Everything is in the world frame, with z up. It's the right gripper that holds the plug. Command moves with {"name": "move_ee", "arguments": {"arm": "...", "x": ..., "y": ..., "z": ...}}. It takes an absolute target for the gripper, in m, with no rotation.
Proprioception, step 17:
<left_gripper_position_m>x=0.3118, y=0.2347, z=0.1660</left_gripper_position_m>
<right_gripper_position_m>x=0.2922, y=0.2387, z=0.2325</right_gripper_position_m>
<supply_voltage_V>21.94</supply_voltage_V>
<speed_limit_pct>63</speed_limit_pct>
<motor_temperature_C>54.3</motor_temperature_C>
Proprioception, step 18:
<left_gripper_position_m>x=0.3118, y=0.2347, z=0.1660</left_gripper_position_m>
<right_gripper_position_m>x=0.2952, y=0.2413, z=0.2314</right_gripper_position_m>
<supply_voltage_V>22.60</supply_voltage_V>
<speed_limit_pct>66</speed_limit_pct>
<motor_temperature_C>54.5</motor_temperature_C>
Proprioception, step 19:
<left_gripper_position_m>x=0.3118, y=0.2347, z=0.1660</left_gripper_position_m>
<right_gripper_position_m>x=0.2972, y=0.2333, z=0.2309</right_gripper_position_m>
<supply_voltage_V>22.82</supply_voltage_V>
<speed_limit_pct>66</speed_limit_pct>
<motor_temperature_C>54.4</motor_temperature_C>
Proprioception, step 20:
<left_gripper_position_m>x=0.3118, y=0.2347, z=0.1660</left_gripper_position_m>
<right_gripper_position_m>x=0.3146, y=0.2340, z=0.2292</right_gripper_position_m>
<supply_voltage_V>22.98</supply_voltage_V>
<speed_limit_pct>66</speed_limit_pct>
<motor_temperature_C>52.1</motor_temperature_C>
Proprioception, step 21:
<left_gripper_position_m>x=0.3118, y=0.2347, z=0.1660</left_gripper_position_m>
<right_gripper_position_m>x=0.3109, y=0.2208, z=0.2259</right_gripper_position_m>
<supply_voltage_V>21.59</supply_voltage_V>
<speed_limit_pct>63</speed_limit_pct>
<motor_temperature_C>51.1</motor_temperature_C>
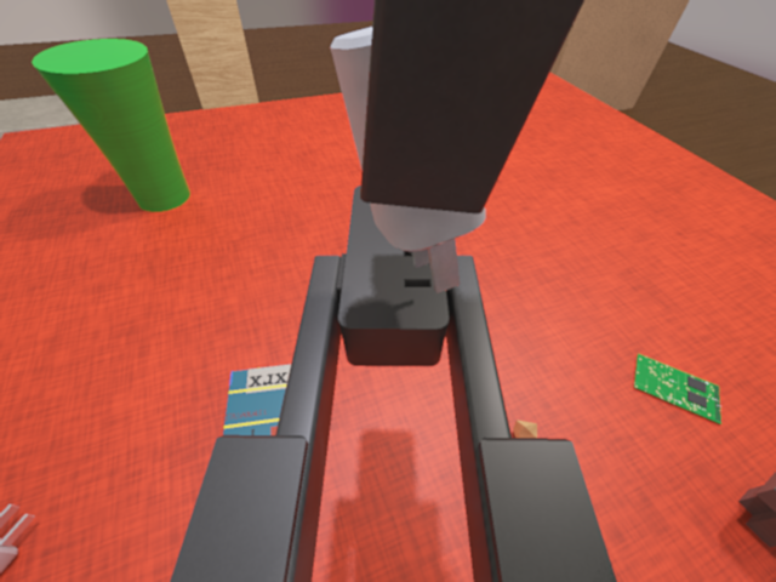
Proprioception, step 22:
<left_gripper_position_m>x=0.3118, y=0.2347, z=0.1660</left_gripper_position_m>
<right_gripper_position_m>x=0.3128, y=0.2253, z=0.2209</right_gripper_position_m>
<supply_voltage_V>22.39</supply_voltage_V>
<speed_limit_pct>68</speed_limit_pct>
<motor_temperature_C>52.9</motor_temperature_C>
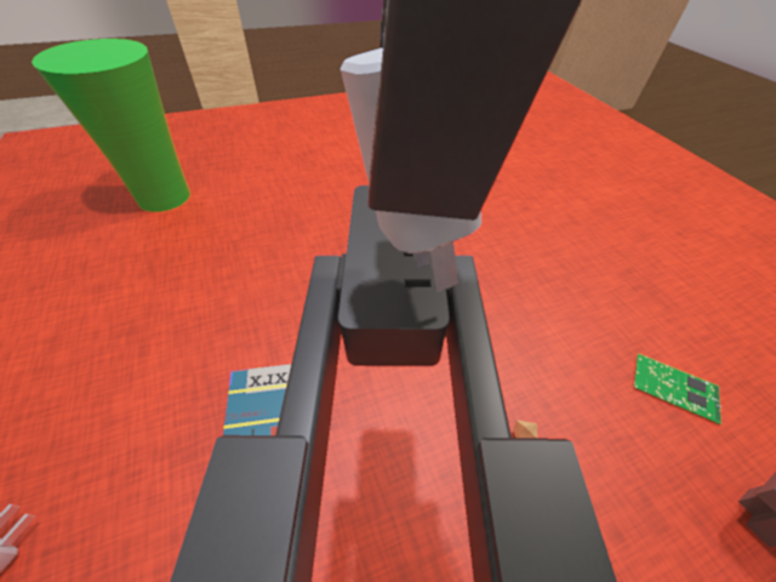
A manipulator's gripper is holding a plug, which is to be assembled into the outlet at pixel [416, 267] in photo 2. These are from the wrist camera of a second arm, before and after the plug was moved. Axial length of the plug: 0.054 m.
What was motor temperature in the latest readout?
52.9 C
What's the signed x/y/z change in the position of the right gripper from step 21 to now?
x=0.0019, y=0.0045, z=-0.0050
